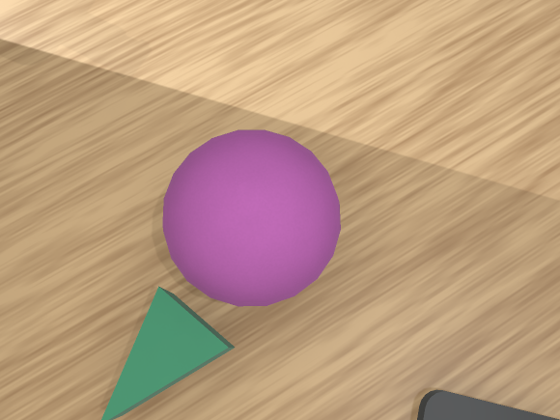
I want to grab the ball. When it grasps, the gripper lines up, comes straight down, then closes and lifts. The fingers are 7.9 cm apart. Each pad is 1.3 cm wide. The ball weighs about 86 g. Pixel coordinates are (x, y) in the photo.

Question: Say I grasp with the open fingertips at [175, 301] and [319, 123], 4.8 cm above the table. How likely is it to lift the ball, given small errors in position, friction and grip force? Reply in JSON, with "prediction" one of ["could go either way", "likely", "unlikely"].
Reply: {"prediction": "could go either way"}
